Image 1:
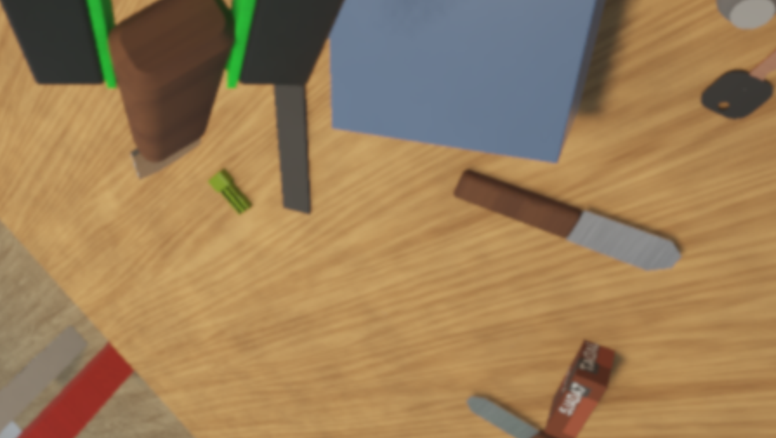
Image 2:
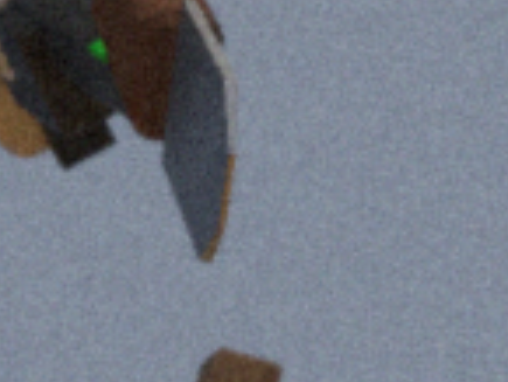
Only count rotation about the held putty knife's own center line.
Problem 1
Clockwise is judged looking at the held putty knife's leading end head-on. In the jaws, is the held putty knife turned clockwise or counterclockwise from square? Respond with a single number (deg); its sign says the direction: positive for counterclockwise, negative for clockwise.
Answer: -31

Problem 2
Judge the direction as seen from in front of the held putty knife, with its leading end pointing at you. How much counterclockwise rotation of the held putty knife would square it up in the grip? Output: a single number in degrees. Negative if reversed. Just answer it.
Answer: +31
